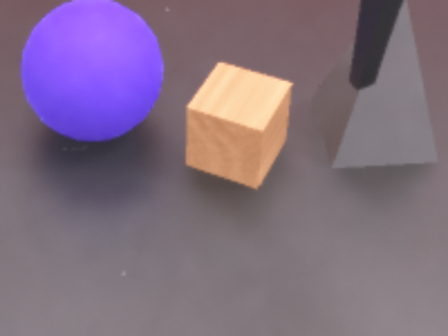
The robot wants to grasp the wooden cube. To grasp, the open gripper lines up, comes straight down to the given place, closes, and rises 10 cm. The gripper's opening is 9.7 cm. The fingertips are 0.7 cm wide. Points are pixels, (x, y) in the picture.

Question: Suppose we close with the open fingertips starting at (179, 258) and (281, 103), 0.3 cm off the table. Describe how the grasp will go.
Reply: It's held firmly, and lifts cleanly.
